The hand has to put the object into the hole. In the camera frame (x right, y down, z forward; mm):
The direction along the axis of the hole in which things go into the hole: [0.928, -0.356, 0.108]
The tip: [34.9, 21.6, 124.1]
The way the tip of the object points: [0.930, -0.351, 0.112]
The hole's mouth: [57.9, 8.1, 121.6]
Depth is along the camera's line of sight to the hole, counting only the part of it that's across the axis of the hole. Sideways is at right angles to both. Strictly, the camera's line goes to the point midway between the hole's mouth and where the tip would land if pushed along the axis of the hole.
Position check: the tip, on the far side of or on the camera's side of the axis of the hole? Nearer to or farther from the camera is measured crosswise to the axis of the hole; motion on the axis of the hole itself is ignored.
Far side

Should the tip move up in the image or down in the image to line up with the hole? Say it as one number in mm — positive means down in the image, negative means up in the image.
-2.9

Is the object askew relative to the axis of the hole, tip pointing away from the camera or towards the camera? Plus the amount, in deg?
Away, 0.3°
